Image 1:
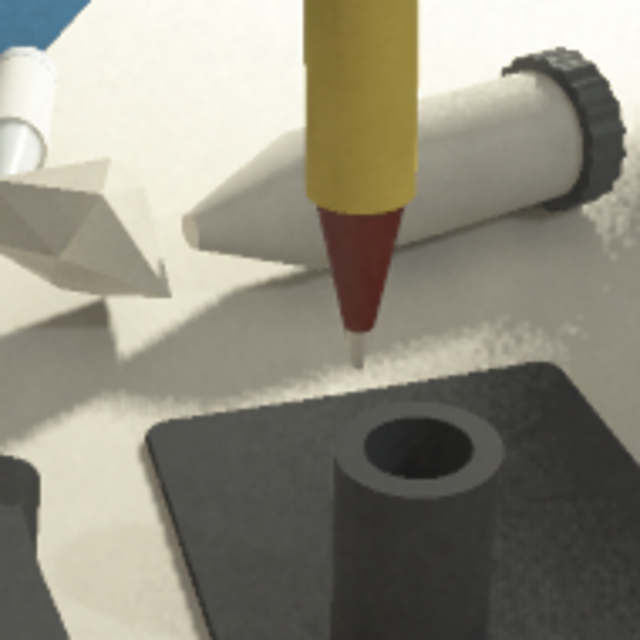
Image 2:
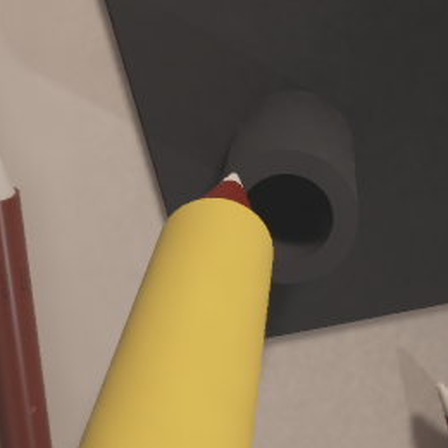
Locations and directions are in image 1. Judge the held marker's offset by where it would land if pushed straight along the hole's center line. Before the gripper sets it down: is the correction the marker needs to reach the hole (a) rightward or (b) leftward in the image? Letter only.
a
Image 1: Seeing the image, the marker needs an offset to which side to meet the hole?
The right
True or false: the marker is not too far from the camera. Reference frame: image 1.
False
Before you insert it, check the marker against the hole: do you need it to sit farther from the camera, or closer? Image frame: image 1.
Closer
